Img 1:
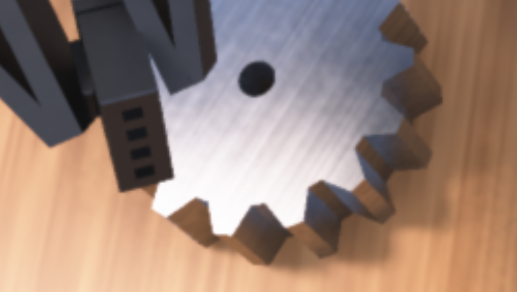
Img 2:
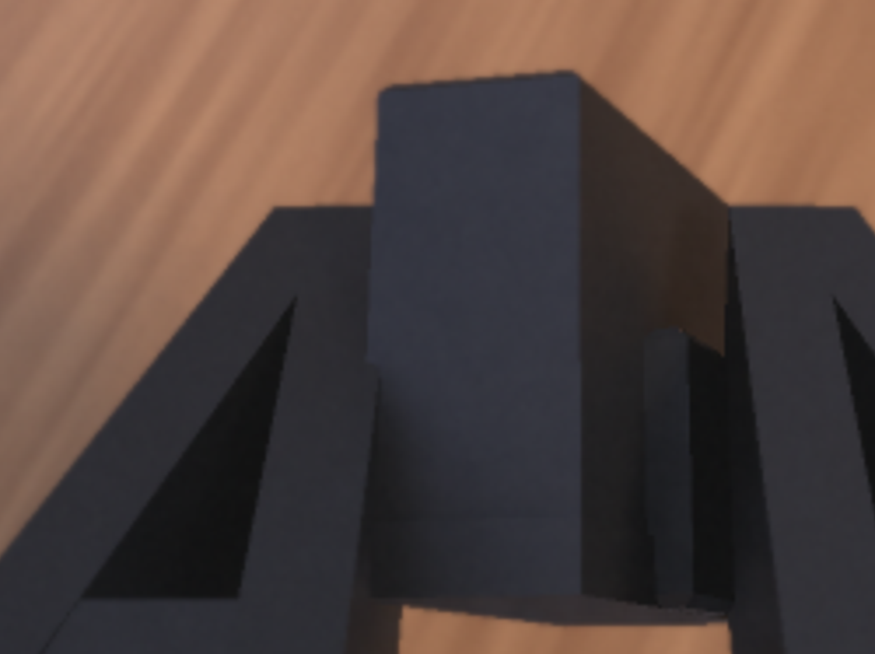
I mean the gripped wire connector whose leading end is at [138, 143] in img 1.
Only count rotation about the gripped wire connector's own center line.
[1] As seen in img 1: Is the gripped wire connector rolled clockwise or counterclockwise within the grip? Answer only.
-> Clockwise
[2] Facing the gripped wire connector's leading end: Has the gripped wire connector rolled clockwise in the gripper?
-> Yes
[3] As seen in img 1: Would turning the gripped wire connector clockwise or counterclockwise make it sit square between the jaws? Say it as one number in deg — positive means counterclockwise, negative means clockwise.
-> 18
